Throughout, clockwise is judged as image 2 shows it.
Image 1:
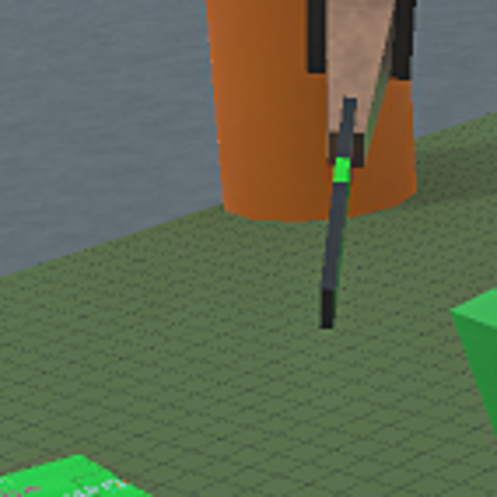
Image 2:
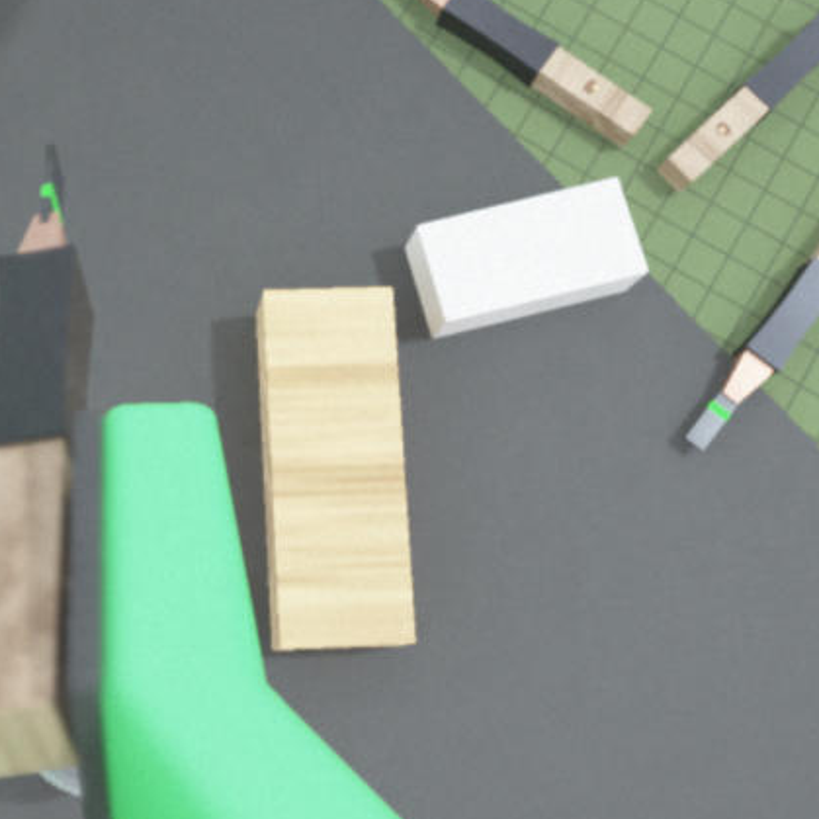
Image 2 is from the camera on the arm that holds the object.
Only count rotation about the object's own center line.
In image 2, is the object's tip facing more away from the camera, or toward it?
away
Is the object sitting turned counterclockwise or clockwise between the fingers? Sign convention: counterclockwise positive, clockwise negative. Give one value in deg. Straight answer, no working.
10
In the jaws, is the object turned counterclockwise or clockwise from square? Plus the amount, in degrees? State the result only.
10 deg counterclockwise
